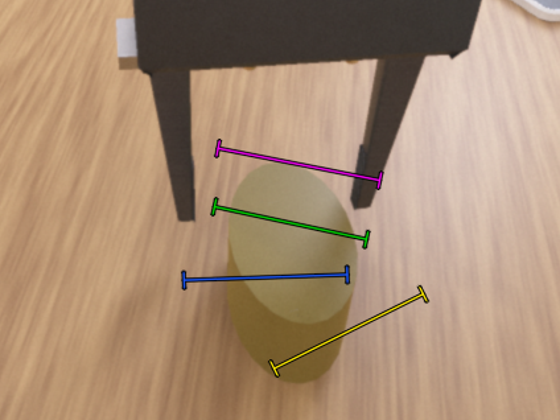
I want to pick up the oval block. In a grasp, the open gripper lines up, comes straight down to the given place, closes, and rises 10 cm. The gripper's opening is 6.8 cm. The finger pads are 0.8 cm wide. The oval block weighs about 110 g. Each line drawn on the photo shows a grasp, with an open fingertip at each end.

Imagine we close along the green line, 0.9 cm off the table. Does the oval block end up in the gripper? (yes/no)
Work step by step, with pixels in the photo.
Open fingertips: (214, 206) and (366, 239)
Way in: clear.
The fingers overlap it by 2.7 cm from their tips.
They meet a corner or a slope.
That's too steep for friction to hold.
Answer: no
